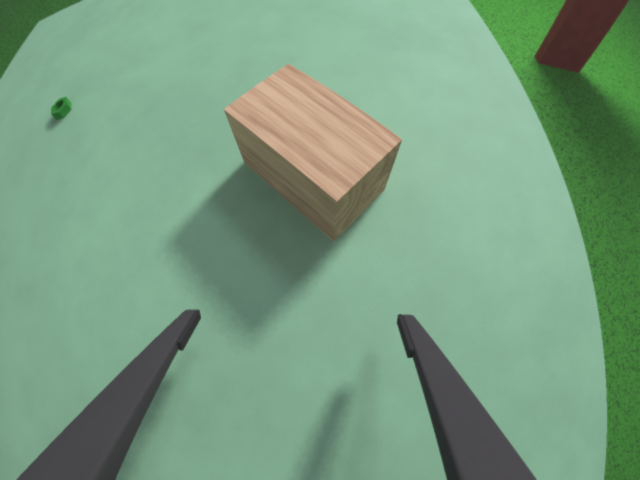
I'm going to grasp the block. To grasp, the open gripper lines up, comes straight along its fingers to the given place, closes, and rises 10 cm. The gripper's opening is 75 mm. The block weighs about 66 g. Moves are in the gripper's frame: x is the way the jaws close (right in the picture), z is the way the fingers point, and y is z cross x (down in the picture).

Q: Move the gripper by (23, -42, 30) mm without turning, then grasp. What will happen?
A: It slips out as the fingers close.
